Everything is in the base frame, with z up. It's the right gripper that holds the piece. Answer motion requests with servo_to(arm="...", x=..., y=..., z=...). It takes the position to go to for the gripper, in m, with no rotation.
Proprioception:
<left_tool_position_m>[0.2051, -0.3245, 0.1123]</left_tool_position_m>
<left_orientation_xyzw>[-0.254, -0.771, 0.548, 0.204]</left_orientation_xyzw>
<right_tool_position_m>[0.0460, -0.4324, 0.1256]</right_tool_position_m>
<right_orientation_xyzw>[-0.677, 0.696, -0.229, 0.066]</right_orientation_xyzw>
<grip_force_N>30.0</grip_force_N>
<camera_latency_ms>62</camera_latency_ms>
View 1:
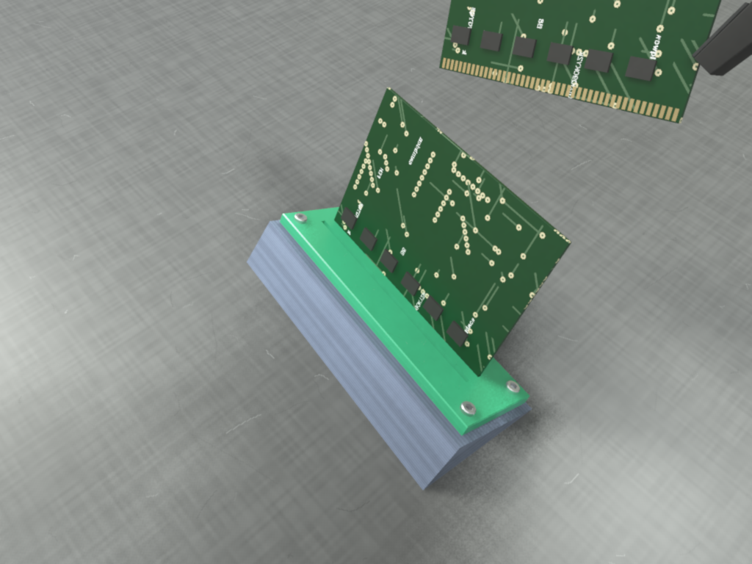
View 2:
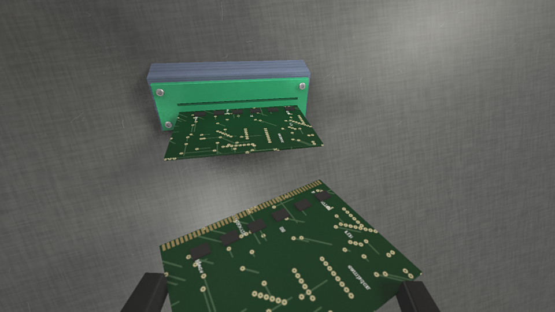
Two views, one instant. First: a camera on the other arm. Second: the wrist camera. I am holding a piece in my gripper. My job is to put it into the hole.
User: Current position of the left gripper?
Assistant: [0.2051, -0.3245, 0.1123]

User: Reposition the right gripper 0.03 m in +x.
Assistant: servo_to(arm="right", x=0.0760, y=-0.4324, z=0.1256)

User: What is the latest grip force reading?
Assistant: 30.0 N
